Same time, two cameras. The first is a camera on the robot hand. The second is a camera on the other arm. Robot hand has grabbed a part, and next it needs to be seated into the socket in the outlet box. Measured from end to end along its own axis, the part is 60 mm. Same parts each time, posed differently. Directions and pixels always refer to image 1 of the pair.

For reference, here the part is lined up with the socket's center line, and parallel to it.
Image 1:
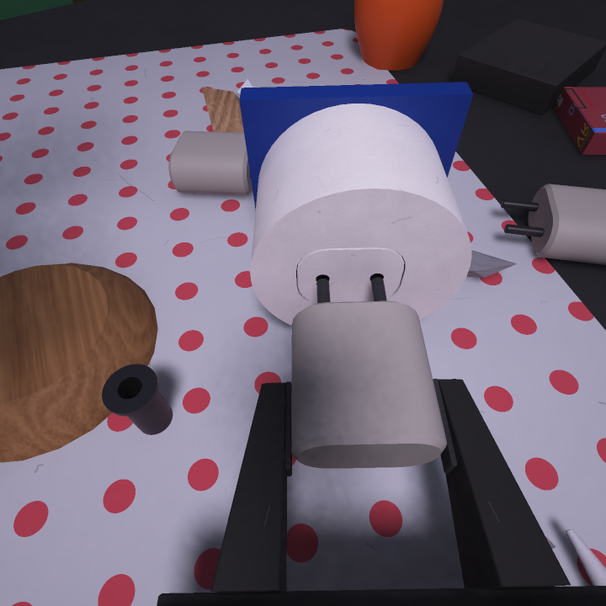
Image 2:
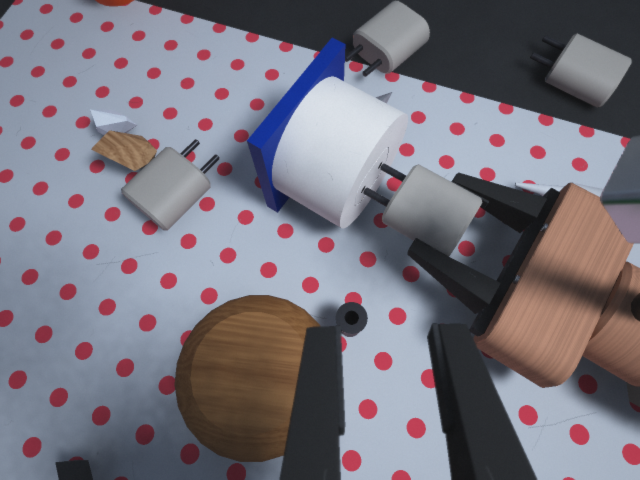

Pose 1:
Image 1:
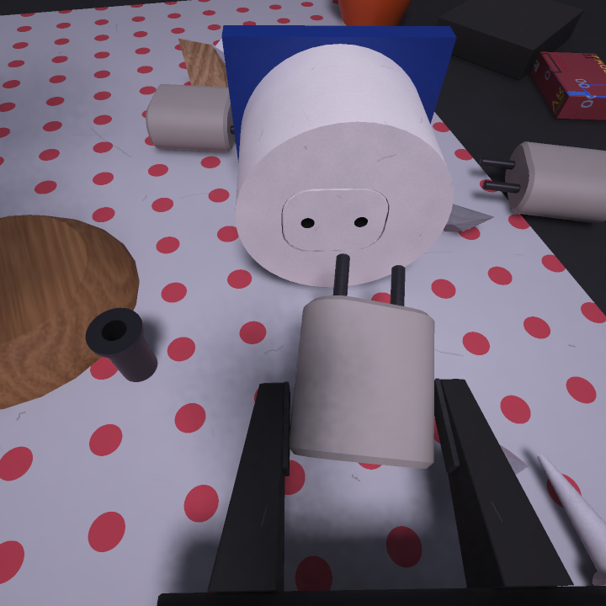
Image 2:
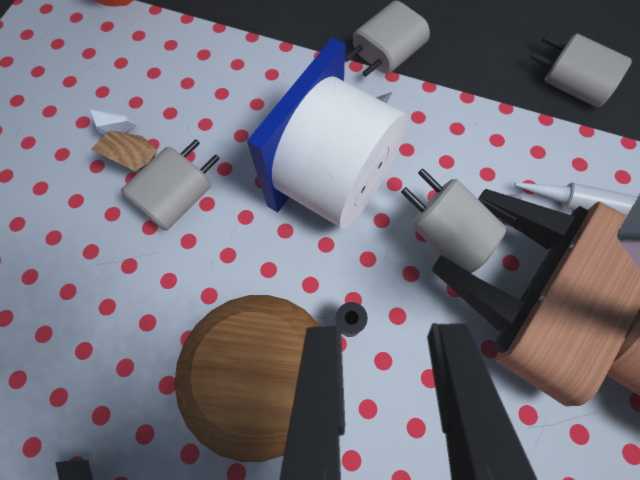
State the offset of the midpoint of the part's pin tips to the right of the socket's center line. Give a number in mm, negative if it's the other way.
10

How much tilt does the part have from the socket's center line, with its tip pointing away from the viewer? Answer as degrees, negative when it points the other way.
-14
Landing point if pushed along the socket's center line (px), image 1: x=362, y=216
